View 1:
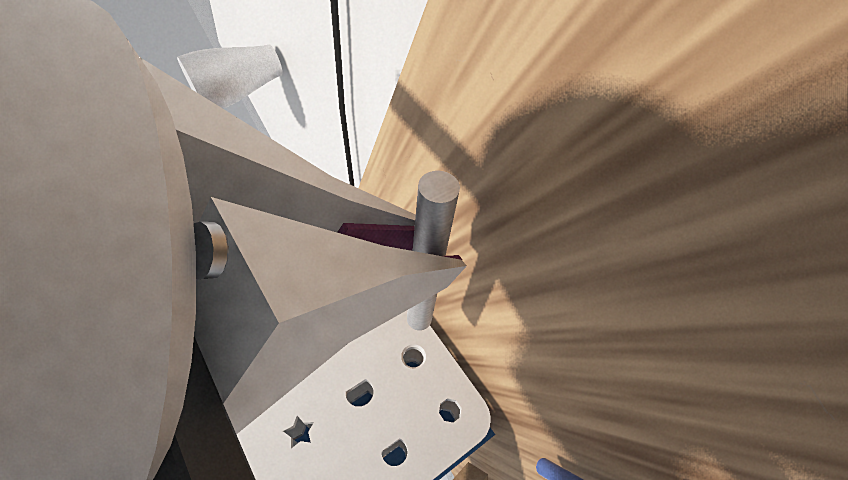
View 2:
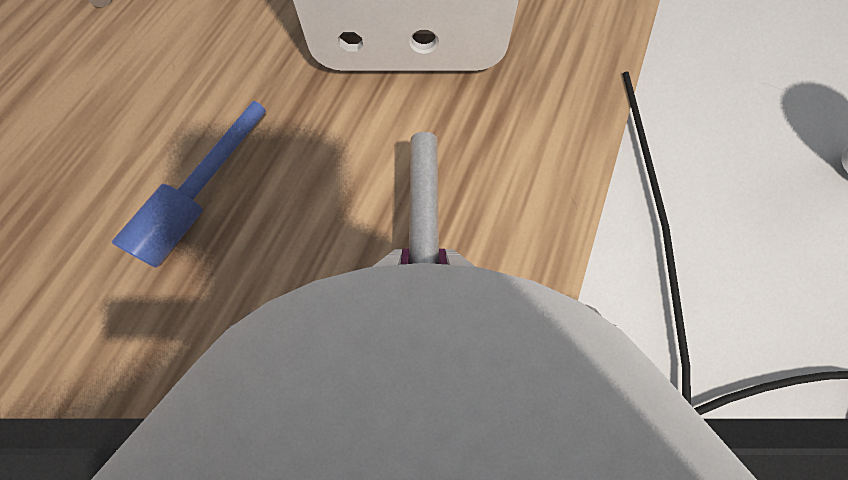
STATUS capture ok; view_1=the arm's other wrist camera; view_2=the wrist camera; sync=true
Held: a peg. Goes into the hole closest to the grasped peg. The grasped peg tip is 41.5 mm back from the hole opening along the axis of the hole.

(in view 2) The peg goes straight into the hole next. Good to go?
Yes. It's lined up and straight, so slide it straight in.
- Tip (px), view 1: (419, 318)
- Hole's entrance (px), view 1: (413, 356)
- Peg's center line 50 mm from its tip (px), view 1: (431, 239)
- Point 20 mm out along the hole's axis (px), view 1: (416, 340)
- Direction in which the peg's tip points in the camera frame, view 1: [-0.07, 0.54, 0.84]
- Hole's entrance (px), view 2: (424, 41)
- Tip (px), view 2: (423, 139)
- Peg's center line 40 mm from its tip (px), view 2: (423, 258)
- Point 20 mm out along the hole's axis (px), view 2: (424, 86)
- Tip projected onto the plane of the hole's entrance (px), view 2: (423, 41)
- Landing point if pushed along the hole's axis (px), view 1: (413, 356)
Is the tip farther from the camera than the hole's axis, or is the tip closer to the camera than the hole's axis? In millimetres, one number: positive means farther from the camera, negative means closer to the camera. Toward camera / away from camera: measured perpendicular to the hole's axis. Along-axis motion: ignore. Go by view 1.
0.0
